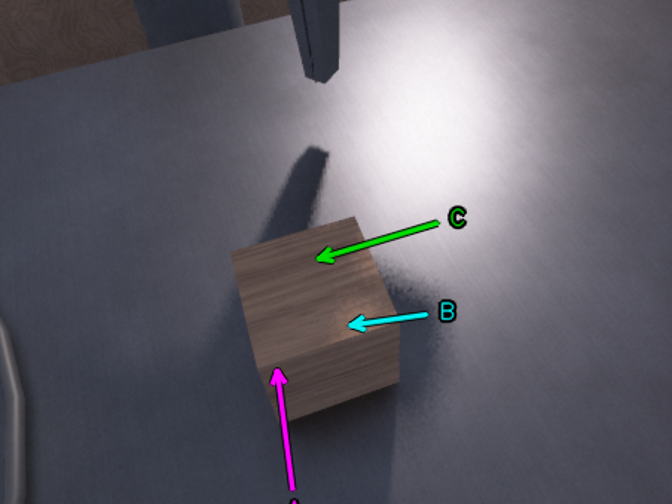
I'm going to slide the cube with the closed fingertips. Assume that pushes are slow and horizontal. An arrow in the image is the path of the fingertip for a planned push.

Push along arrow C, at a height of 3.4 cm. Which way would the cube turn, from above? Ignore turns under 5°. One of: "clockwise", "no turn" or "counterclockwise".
counterclockwise
